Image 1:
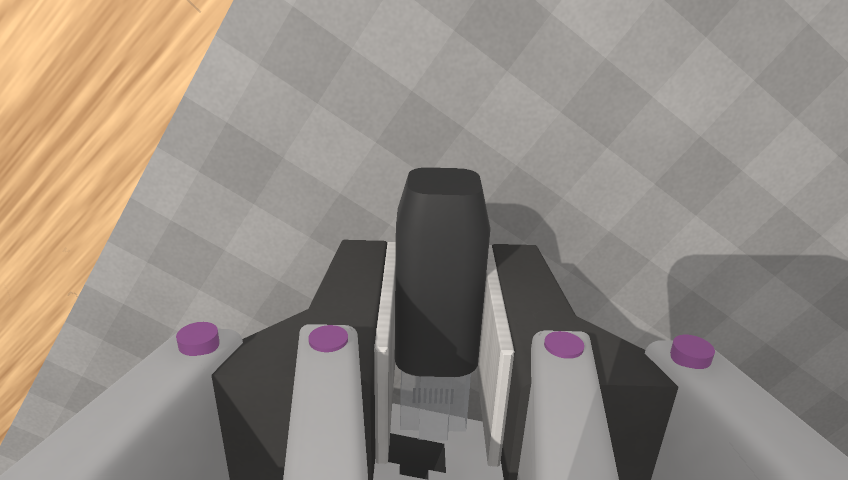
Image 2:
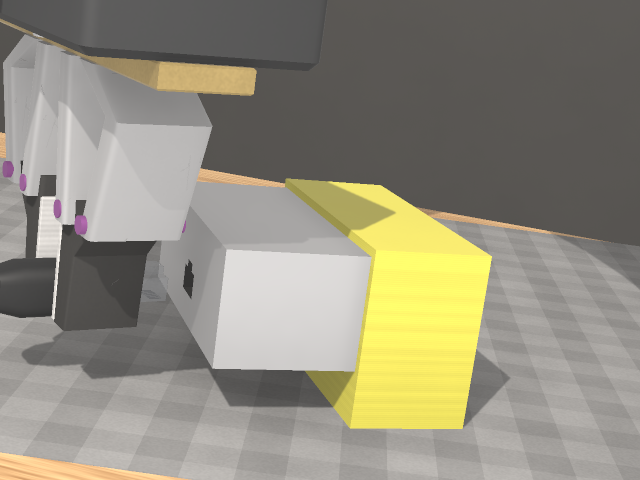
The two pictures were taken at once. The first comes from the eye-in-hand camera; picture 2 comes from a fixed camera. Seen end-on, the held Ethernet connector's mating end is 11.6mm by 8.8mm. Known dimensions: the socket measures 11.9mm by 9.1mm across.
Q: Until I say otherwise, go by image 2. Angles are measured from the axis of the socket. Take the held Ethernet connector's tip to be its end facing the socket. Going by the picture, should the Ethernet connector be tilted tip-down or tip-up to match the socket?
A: tip-down
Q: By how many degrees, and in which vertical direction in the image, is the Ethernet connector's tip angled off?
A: 4° up
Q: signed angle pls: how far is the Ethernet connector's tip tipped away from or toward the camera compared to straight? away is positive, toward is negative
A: +13°
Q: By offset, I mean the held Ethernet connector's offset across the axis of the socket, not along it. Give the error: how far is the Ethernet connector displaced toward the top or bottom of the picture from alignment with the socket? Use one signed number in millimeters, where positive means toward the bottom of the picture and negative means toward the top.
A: +0.8 mm
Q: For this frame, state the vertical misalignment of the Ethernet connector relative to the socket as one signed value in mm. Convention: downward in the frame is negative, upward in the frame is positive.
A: -0.8 mm
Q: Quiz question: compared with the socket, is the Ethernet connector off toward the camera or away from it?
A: Away from it
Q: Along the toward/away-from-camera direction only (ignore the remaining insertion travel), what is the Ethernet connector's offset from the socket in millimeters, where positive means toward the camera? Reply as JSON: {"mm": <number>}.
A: {"mm": -1.6}
